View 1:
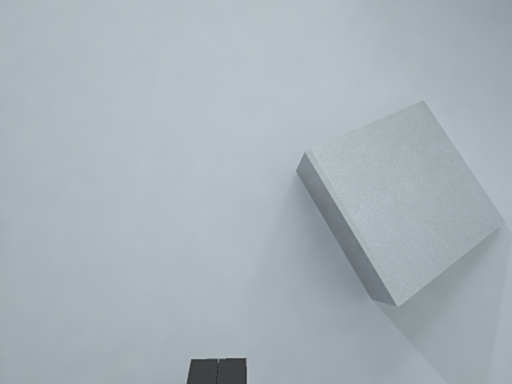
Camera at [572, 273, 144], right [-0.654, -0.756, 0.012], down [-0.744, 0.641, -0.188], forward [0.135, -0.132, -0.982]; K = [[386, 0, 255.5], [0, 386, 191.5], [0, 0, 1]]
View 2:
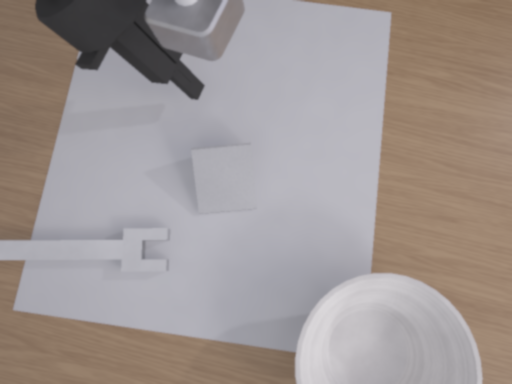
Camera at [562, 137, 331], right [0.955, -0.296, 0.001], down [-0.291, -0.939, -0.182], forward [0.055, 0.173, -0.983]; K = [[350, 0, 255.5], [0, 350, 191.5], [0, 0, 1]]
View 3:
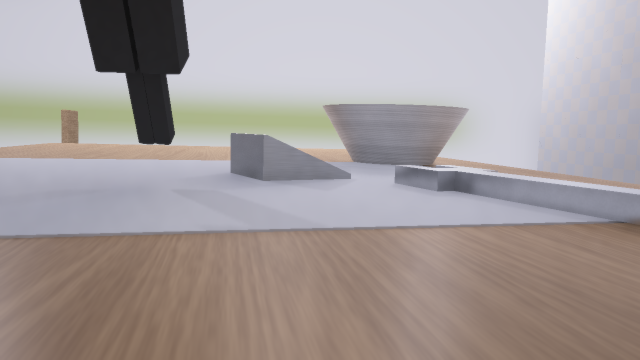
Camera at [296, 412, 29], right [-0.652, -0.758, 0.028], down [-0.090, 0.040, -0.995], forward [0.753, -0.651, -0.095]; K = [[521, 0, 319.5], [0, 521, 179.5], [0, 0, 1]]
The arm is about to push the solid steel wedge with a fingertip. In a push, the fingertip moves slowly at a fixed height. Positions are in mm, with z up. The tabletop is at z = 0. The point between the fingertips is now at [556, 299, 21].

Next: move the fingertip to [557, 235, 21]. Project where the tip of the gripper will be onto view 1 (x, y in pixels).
[370, 223]

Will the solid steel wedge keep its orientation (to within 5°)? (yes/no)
yes
